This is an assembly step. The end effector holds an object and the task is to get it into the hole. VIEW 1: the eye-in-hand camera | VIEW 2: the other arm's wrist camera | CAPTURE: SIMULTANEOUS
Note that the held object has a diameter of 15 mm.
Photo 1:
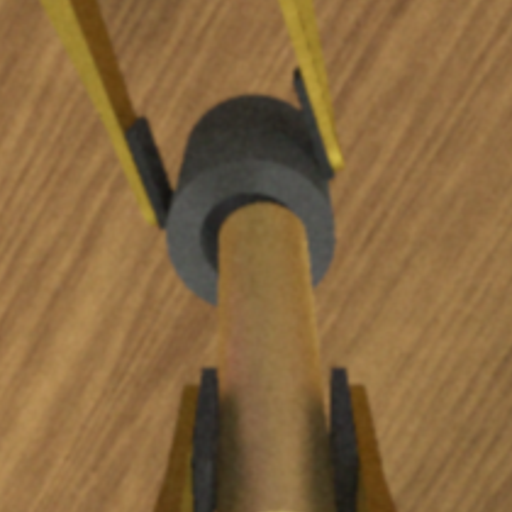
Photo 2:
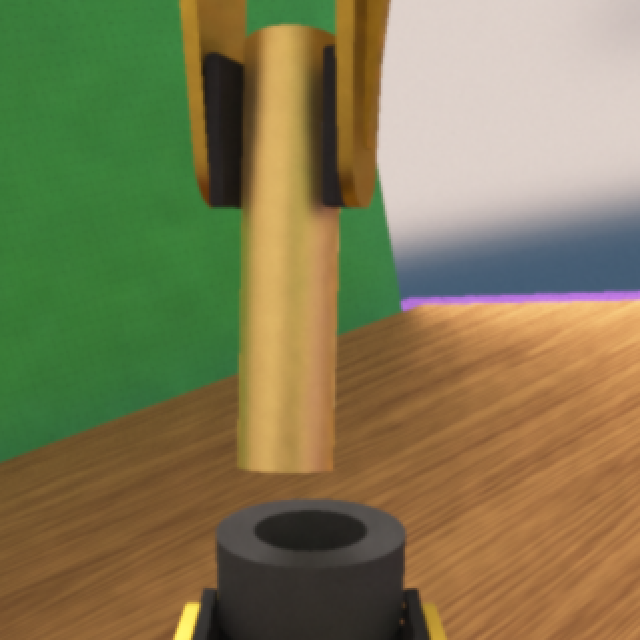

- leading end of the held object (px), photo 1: [262, 239]
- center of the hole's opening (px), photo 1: [250, 239]
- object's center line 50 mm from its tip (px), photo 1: [274, 466]
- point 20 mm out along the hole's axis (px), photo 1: [248, 290]
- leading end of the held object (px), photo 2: [285, 468]
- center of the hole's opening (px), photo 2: [310, 529]
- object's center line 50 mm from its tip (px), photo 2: [291, 139]
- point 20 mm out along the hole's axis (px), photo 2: [310, 411]
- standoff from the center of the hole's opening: 12 mm
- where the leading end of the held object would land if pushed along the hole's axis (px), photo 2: [285, 539]
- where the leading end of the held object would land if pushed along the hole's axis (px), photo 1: [263, 211]

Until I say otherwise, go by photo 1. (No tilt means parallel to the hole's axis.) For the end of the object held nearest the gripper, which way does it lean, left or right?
right

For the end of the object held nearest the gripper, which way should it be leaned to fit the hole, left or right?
left

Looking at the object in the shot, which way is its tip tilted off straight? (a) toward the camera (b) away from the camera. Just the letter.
a

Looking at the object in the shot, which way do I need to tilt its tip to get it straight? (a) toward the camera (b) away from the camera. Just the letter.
b

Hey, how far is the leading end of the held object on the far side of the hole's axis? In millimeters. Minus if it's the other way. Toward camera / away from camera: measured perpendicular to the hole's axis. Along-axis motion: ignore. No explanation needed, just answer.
-6

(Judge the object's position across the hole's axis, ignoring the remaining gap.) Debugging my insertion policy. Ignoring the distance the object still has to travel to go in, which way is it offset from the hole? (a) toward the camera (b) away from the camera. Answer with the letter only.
a

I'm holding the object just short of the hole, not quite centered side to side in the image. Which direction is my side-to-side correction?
Leftward.
